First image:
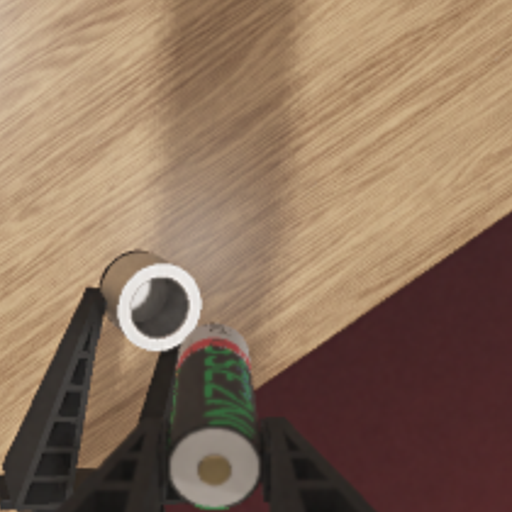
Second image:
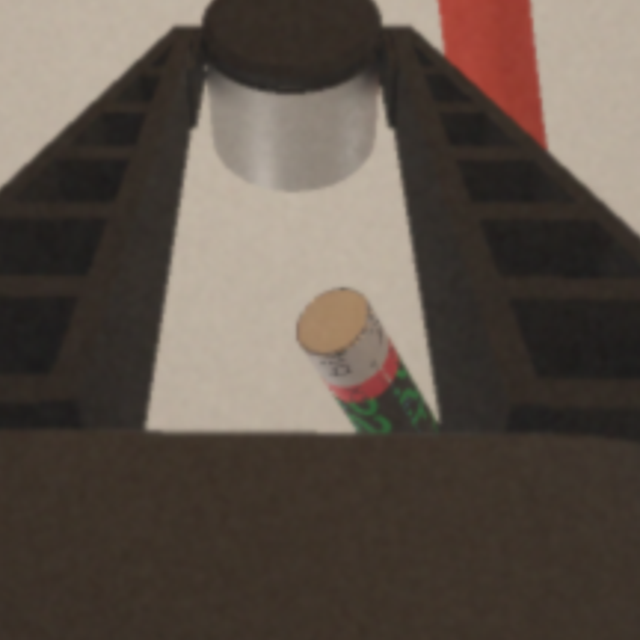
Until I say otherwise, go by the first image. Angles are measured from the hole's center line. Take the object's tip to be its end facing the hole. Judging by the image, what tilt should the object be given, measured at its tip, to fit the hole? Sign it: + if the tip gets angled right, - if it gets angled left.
-23°

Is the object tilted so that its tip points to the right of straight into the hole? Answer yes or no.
yes

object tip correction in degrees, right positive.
-23

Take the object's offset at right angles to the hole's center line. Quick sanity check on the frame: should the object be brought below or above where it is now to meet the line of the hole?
Below

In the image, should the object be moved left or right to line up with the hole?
Right

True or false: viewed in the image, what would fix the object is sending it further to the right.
True
